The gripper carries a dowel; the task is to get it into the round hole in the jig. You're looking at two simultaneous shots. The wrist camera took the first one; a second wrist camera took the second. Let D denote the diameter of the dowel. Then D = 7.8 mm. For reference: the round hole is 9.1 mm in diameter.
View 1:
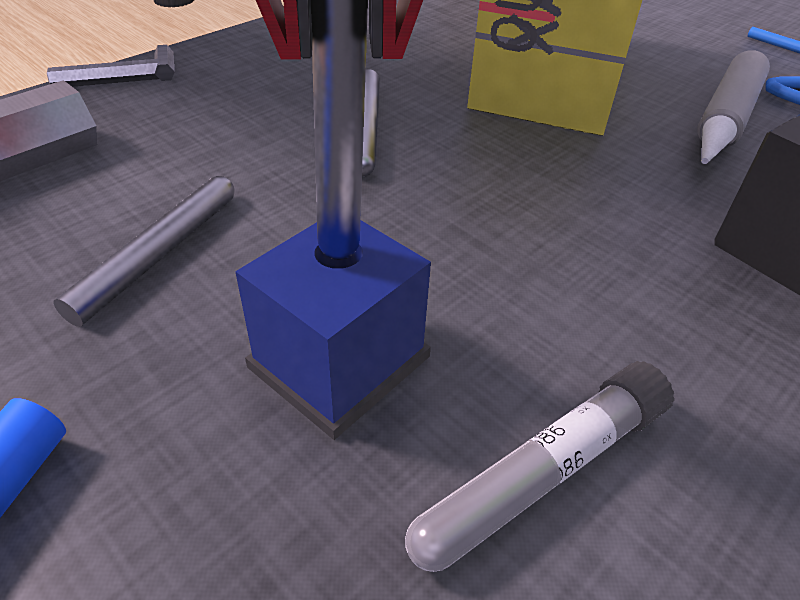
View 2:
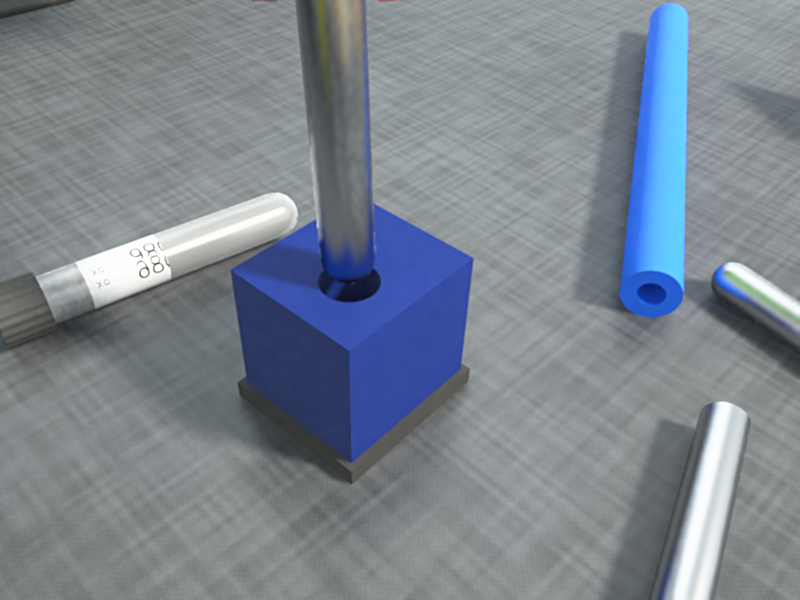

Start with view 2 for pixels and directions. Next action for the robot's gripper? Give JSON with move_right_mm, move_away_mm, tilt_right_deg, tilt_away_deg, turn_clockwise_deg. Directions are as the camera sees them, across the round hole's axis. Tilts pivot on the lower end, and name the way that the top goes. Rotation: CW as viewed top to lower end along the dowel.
{"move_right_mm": 0.0, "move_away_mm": -0.7, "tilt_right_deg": 2, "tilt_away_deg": 0, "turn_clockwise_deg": 0}
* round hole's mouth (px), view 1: x=338, y=252
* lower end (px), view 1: x=338, y=254
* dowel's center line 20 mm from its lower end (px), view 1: x=338, y=162
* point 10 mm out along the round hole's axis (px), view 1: x=336, y=209
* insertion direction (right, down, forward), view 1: [-0.03, 0.71, 0.70]
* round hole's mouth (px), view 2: x=349, y=281
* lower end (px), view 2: x=349, y=277
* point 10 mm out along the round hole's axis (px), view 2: x=348, y=224
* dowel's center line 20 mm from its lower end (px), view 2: x=341, y=156
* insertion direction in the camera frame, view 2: [-0.03, 0.74, 0.67]
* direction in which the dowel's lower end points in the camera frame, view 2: [0.01, 0.74, 0.67]
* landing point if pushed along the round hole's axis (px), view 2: x=349, y=277
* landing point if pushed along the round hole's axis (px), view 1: x=338, y=255
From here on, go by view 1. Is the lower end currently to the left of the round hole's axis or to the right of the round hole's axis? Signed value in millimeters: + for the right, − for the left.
0.0
